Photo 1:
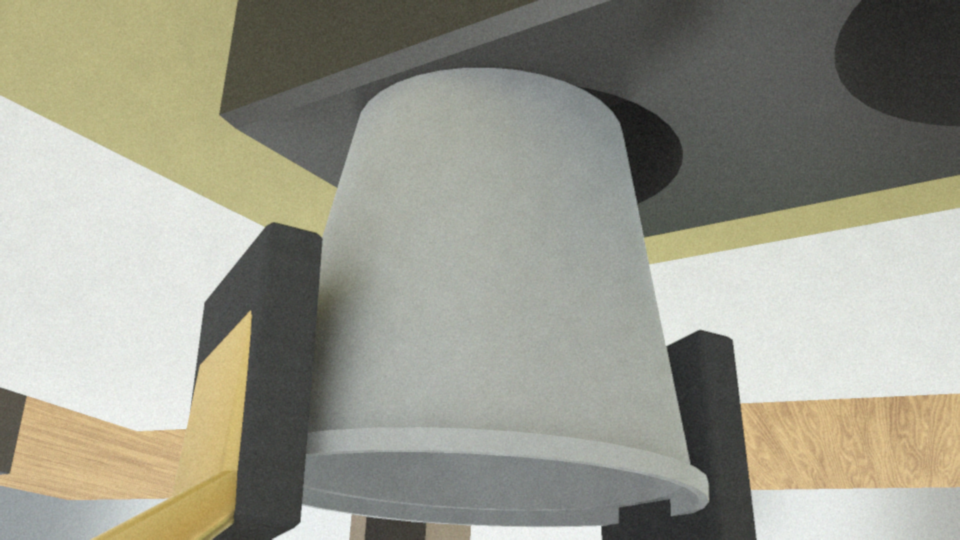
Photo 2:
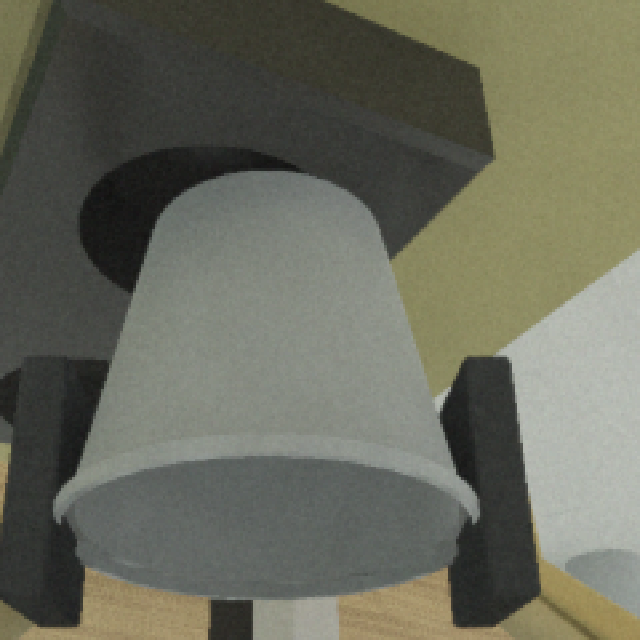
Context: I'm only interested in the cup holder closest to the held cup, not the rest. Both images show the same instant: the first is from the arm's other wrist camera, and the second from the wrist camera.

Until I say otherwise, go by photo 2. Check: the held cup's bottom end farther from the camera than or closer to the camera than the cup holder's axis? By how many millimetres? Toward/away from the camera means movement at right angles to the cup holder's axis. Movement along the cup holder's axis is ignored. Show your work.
Photo 2: leading end at (266, 248), cup holder at (212, 240)
Photo 1: leading end at (489, 140), cup holder at (533, 161)
Let g be the gap along the axis, d the offset away from photo 2's camera, and s the offset to the right in photo 2
s ≈ 7.9 mm
In photo 2 it looks 0.9 mm out along the axis: 0.78 g + 0.62 d - 0.02 s = 0.9
In photo 1 it looks -2.5 mm out along the axis: 0.89 g - 0.38 d - 0.26 s = -2.5
Solving: g = 0.1 mm, d = 1.5 mm
Answer: farther, 1.5 mm
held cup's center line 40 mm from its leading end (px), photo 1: (473, 454)
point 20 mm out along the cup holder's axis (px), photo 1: (529, 304)
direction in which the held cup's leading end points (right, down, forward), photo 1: [0.05, -0.93, 0.36]
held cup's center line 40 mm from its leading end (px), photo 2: (266, 504)
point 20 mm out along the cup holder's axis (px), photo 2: (208, 357)
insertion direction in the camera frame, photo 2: [0.00, -0.85, 0.52]
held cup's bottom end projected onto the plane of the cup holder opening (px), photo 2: (266, 247)
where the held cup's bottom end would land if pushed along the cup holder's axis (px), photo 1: (489, 139)
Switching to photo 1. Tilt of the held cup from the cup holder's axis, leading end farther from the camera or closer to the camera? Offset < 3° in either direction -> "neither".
neither
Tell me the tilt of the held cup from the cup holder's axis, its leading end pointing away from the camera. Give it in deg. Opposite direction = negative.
0
